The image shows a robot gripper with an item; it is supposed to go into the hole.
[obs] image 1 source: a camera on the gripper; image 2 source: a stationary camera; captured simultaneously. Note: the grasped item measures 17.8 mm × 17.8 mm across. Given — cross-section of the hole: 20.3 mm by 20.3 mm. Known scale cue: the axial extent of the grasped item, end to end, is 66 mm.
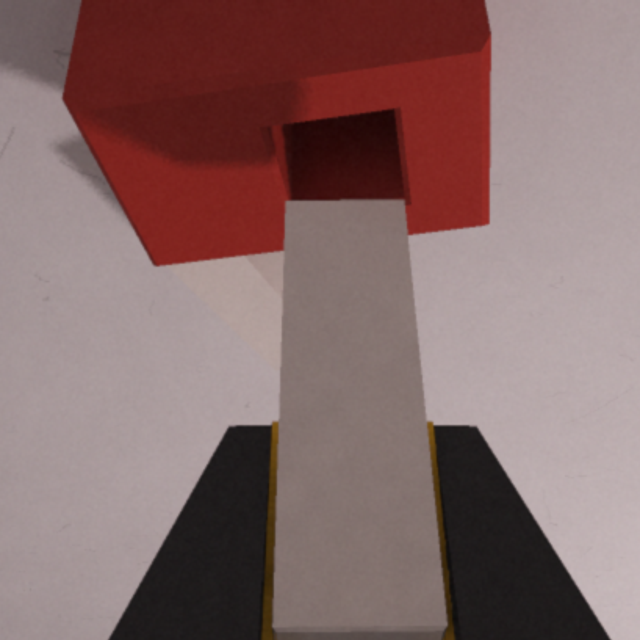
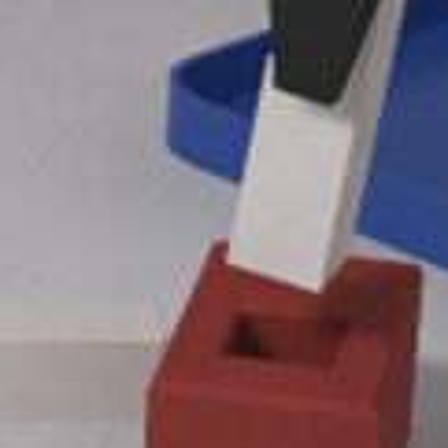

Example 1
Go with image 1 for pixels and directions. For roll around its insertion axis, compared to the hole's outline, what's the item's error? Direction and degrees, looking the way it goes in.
Clockwise 9°

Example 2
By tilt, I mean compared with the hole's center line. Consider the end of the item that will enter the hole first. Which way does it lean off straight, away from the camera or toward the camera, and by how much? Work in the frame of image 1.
Away from the camera, 7°

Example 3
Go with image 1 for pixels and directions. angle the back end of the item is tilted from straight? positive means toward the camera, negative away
+7°

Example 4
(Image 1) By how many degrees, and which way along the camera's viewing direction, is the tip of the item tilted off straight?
7° away from the camera

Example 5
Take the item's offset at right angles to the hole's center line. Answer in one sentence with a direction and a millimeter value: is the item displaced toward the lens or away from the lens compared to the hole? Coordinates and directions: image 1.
It is displaced 0.8 mm away from the lens.

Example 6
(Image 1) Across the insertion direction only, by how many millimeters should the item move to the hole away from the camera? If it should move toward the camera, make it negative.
-0.8 mm

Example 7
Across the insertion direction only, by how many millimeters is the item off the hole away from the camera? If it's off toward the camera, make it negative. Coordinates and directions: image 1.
+0.8 mm
